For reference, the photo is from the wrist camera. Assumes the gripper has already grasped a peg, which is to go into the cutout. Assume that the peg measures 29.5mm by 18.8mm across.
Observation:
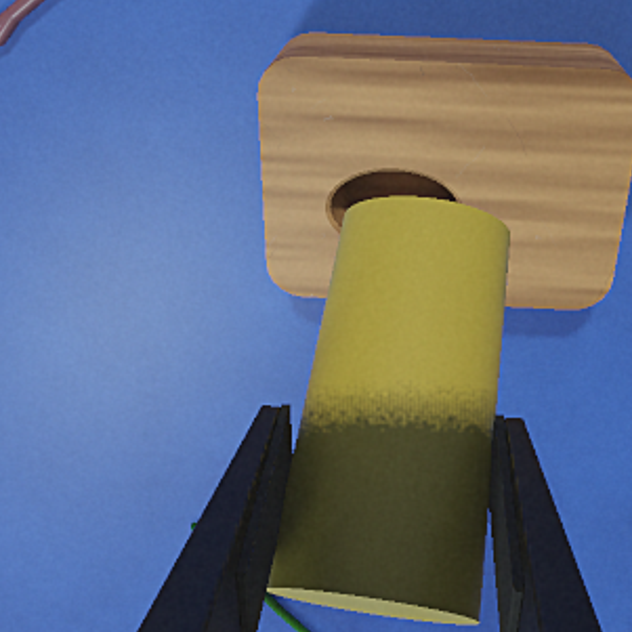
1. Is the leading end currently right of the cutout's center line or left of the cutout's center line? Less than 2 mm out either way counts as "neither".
right

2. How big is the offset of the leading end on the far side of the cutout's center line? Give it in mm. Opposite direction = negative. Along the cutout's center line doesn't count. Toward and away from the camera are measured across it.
-16

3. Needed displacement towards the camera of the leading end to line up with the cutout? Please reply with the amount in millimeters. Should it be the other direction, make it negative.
-16

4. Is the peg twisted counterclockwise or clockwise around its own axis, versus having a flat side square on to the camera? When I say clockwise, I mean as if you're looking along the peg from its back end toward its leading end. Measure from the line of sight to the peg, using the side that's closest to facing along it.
counterclockwise

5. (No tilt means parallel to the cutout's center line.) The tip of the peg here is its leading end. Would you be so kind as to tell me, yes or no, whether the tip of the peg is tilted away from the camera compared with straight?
No

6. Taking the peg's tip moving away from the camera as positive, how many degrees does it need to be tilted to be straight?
32.3°

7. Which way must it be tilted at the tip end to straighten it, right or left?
left

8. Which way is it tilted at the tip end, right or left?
right

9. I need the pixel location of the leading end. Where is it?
(426, 227)

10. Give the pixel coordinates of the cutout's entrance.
(394, 211)

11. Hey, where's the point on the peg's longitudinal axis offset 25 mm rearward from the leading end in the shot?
(407, 359)

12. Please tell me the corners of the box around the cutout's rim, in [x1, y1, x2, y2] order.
[330, 172, 458, 248]

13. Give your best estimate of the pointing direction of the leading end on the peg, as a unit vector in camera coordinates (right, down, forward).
[0.14, -0.85, 0.51]

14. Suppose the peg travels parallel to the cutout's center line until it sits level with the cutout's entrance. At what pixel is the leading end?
(428, 149)

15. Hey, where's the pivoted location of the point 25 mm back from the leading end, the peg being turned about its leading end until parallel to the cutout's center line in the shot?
(424, 301)
